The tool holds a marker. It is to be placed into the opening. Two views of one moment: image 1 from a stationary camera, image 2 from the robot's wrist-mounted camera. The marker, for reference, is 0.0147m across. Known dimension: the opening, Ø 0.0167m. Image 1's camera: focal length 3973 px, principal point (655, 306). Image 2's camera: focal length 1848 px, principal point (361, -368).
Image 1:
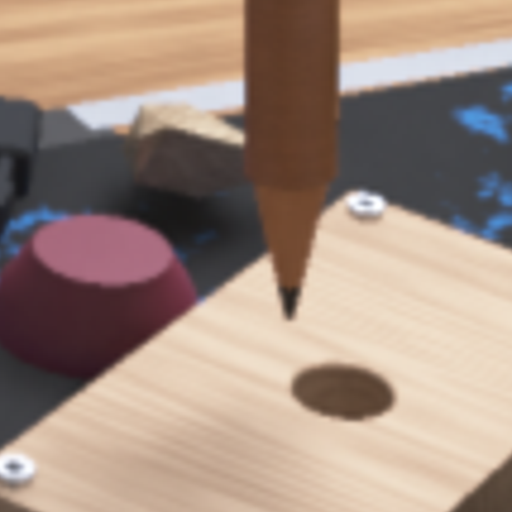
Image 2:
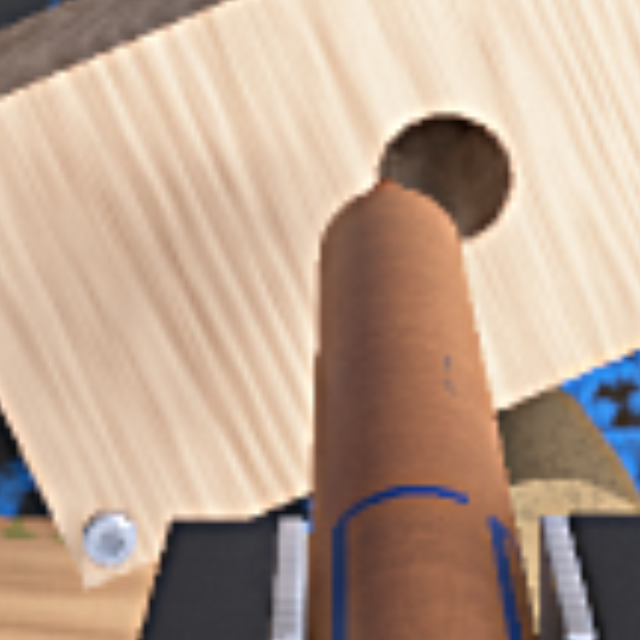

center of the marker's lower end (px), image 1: (289, 318)
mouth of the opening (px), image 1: (342, 390)
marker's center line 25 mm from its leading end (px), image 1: (290, 176)
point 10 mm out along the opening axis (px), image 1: (350, 337)
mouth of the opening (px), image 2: (443, 182)
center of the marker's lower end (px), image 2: (384, 181)
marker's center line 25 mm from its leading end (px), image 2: (390, 256)
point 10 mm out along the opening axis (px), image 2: (452, 216)
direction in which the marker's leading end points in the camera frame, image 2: [-0.01, -0.01, 1.00]
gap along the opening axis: 12.7 mm
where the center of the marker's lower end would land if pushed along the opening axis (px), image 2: (376, 139)
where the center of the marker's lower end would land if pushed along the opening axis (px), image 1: (280, 386)
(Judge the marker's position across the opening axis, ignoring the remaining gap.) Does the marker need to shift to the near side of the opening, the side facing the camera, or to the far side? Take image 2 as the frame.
far
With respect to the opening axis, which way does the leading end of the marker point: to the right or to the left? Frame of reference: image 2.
right
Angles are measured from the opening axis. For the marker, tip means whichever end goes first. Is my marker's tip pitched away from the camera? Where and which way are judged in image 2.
Yes.
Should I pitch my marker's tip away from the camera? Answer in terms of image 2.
No.
